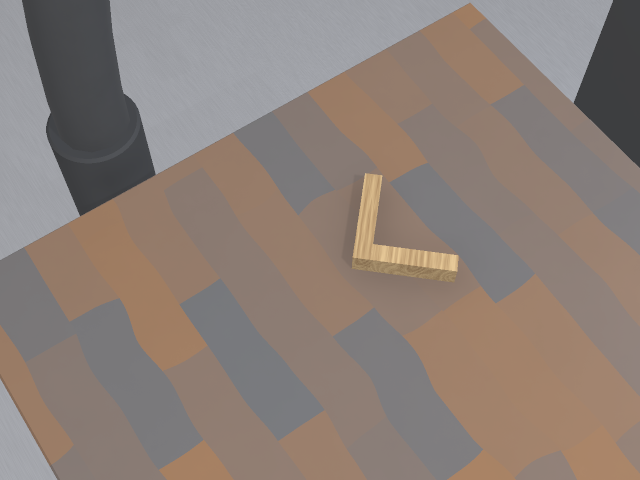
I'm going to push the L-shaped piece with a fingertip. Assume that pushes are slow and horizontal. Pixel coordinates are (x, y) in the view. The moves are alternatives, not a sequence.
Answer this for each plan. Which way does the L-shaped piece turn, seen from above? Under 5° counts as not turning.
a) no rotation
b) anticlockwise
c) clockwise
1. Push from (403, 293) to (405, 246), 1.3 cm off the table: b
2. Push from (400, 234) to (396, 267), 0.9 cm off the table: c
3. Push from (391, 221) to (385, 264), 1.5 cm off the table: a
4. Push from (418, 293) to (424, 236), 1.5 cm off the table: b
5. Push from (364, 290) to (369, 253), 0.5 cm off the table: c
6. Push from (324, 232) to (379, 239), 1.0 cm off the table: a
